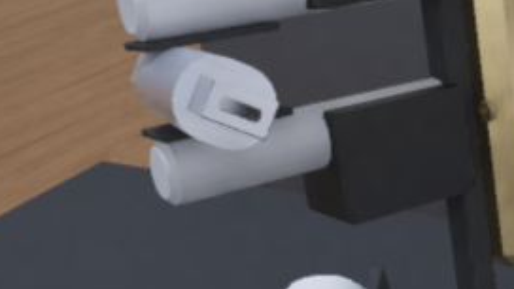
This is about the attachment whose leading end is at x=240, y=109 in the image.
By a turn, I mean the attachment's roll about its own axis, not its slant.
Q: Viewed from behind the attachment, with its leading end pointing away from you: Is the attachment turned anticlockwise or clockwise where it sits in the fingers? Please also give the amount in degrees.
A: anticlockwise, 31°

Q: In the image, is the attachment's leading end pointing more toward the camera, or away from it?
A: toward

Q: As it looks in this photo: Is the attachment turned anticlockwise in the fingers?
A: no
